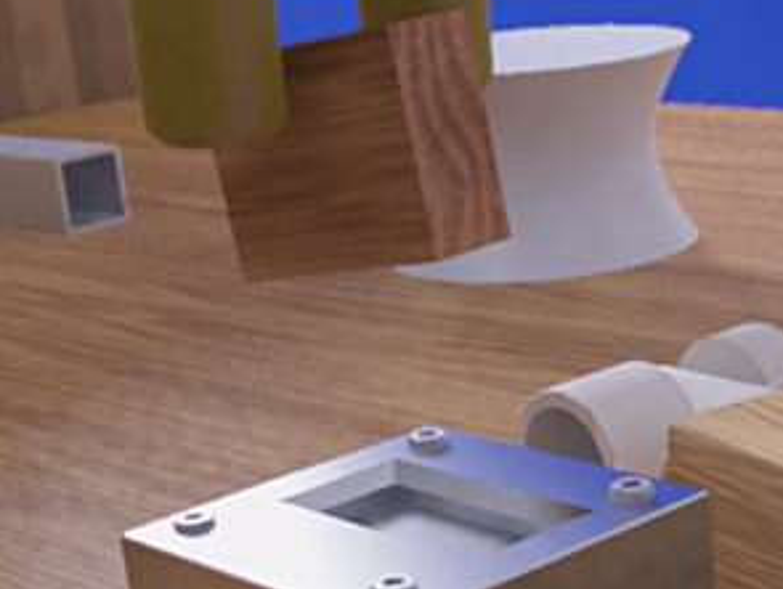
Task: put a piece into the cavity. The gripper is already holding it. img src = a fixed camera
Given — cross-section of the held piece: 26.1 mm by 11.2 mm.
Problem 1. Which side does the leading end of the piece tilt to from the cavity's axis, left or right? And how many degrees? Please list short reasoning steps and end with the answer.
Leading end at (375, 261)
20 mm back along its center line: (329, 55)
If it were straight, that would be at (350, 54)
The difference has a component of 21.4 px left
At about 10.53 px/mm, that's 21.4 / 10.53 = 2.0 mm
Its back end leans asin(2.0 / 20) = 6° that way, so its leading end points right
Answer: 6° right
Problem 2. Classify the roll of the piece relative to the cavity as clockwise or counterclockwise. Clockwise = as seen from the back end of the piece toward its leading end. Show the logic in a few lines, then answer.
Across its leading end, its midline runs from (283, 271) to (475, 249)
Matched to the cavity, that would run from (298, 267) to (460, 254)
So it's rolled about 9° counterclockwise
Answer: Counterclockwise
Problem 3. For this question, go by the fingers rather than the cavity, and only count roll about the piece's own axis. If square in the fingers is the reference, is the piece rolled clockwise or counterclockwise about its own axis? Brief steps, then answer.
Across its leading end, its midline runs from (283, 271) to (475, 249)
Square in the fingers, that would run from (298, 267) to (460, 254)
So it's rolled about 9° counterclockwise
Answer: Counterclockwise
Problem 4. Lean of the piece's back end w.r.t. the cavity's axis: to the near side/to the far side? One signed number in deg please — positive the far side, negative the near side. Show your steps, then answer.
If it were straight, the piece would be seen about 78° from end-on
It's seen about 84° from end-on
Its back end leans 84 - 78 = 6° to the far side, so its leading end points to the near side
Answer: 6
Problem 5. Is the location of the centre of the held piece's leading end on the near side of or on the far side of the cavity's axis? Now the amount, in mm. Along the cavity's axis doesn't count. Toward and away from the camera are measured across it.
3.3 mm to the far side
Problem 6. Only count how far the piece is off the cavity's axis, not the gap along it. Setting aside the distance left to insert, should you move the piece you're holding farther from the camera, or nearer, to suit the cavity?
Nearer
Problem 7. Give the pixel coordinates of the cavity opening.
(431, 505)
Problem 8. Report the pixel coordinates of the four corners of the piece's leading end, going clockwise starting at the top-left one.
(244, 283), (321, 259), (512, 237), (437, 262)
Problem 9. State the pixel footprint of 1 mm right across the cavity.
9.9
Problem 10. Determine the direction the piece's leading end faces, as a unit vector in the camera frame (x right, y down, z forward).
[0.19, 0.94, 0.27]
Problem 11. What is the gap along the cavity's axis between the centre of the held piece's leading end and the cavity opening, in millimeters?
24.8
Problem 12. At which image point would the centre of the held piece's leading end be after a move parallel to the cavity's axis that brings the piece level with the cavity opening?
(404, 498)
